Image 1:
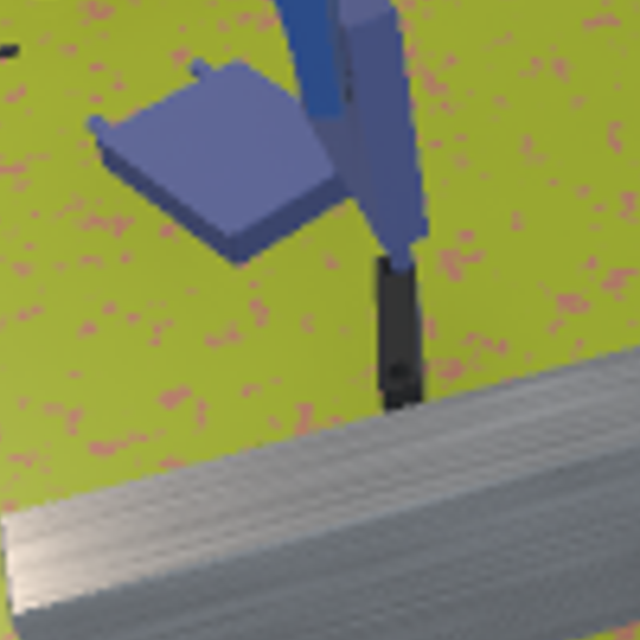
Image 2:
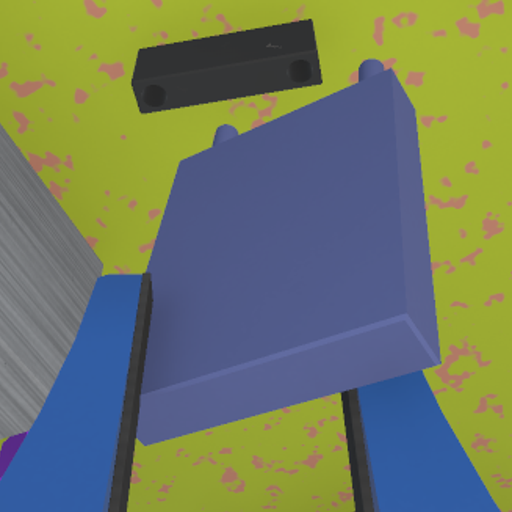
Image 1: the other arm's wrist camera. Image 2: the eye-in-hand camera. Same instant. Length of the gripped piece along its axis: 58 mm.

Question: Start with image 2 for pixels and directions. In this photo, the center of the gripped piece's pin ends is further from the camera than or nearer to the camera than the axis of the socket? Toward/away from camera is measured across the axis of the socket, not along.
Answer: nearer

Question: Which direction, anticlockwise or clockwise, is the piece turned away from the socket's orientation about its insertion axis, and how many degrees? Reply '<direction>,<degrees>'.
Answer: anticlockwise,20.7

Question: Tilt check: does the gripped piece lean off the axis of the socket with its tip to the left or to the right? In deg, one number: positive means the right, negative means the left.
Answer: 7.1

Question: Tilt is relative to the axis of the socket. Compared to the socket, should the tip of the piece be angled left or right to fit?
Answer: Left.

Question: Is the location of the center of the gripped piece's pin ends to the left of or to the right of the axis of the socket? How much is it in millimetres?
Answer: right, 12.1 mm

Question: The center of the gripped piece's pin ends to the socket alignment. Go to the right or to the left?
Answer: left

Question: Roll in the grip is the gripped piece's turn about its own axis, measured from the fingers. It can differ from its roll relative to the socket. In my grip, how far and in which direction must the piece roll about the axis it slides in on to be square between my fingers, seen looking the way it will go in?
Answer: 31.8° clockwise

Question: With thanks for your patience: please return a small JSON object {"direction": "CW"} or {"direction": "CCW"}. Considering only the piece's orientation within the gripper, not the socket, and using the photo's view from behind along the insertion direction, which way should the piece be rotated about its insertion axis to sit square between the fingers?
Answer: {"direction": "CW"}

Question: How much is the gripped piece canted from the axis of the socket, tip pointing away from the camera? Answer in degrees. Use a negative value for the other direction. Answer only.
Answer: -0.8
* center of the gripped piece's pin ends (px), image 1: (371, 213)
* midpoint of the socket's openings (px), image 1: (396, 318)
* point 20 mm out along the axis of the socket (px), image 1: (383, 232)
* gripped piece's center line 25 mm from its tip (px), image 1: (353, 109)
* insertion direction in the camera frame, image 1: [0.04, 0.66, 0.75]
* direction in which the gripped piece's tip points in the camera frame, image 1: [0.04, 0.56, 0.83]
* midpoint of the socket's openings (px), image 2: (226, 83)
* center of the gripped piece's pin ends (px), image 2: (296, 101)
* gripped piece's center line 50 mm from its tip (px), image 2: (268, 334)
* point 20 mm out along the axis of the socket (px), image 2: (224, 145)
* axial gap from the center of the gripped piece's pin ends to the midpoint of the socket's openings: 14.0 mm
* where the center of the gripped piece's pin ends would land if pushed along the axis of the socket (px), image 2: (292, 60)
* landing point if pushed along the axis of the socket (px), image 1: (381, 272)

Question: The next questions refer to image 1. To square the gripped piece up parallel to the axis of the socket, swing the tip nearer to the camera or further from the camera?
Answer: nearer

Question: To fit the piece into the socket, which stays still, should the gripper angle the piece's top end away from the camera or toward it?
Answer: Angle the top end 7.1 degrees away from the camera.
